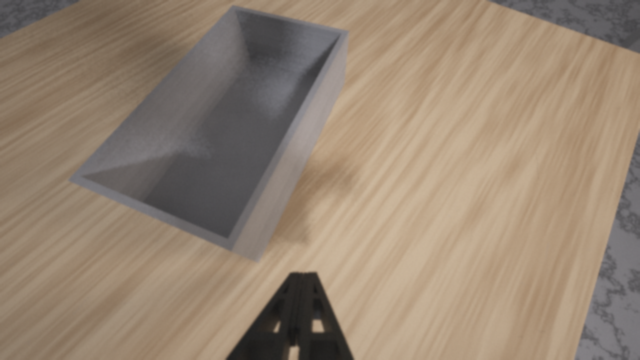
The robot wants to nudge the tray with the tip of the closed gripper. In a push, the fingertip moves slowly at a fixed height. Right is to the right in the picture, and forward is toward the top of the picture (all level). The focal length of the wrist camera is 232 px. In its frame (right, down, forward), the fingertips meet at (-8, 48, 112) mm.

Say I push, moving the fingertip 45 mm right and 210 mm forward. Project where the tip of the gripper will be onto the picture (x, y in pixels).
(362, 16)

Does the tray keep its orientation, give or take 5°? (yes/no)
yes

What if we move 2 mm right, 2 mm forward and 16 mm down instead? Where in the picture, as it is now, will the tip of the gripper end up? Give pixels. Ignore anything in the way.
(309, 277)

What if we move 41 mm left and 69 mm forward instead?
(240, 157)

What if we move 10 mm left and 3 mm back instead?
(282, 286)

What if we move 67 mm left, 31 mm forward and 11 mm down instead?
(192, 223)

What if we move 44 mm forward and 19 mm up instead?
(303, 180)

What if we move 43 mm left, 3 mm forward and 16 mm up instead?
(202, 270)
